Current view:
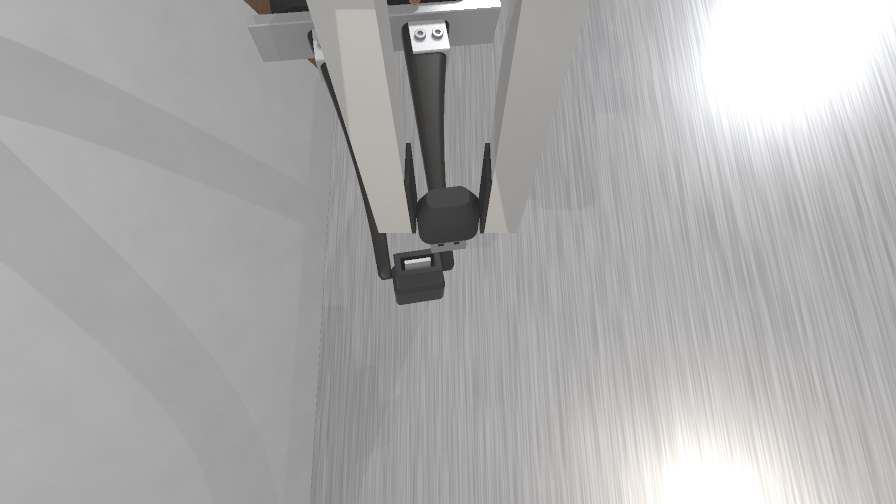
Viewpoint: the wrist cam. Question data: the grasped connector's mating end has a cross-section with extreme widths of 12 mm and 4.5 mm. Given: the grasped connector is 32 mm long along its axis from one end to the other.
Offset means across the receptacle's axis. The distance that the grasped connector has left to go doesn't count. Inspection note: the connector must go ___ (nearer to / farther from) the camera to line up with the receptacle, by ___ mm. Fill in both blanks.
Nearer to, 2.0 mm
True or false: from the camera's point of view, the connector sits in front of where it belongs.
False
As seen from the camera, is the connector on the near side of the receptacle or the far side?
far
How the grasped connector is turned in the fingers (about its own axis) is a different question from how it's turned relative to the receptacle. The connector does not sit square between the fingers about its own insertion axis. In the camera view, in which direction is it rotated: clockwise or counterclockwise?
Counterclockwise
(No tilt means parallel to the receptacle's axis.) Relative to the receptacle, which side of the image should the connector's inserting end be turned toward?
Left
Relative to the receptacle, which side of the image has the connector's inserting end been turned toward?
Right
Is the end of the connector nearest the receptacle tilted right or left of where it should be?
right
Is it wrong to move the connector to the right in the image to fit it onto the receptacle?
Yes
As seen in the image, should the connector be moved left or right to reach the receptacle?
Left
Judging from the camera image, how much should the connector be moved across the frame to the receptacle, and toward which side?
10.3 mm toward the left
